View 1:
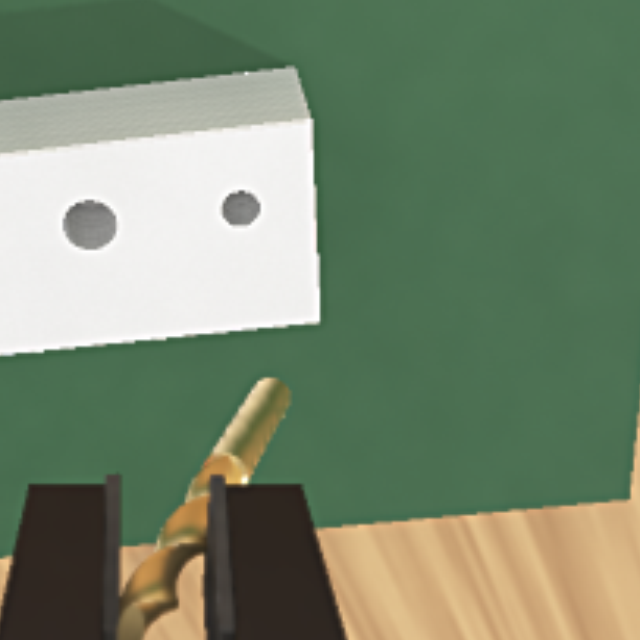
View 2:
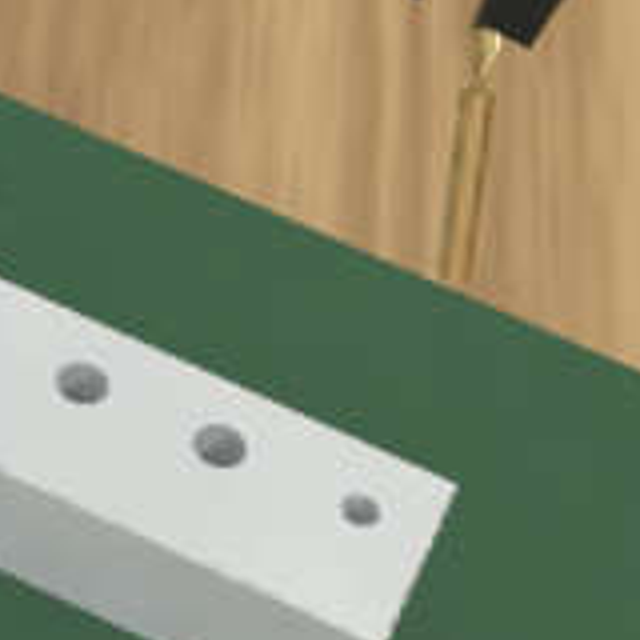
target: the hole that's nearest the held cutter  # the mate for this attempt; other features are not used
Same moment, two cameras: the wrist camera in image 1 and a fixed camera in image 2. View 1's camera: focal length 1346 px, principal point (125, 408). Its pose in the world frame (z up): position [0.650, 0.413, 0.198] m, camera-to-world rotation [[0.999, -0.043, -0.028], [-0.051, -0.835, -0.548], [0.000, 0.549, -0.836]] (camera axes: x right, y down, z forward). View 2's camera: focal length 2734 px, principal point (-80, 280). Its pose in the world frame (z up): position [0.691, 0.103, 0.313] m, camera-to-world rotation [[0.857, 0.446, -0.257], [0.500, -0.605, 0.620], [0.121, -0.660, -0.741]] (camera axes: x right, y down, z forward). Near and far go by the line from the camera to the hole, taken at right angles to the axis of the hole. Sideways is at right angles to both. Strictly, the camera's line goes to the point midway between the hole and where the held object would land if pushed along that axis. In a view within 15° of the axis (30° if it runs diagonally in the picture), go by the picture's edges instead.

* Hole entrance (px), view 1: (240, 209)
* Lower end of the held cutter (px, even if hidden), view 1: (271, 395)
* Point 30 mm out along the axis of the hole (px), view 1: (259, 319)
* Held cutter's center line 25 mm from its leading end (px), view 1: (223, 476)
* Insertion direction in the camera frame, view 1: [0.00, -0.55, 0.84]
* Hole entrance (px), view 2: (360, 510)
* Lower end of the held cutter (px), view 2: (453, 278)
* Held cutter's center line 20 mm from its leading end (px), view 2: (474, 124)
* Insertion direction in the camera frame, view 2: [-0.12, 0.66, 0.74]
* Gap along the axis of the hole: 46.2 mm
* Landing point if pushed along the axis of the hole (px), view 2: (360, 510)
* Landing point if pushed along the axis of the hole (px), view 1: (240, 209)
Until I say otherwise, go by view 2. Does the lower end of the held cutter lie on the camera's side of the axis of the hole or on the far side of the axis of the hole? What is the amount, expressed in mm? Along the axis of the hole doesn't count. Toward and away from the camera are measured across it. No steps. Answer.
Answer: 0.1 mm to the camera's side
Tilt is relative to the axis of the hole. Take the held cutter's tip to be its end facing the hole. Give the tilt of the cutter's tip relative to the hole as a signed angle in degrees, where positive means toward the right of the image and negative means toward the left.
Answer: +13°
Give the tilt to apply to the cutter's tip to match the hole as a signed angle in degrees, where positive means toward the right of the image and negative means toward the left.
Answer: -13°
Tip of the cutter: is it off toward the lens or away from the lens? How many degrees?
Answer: Toward the lens, 18°
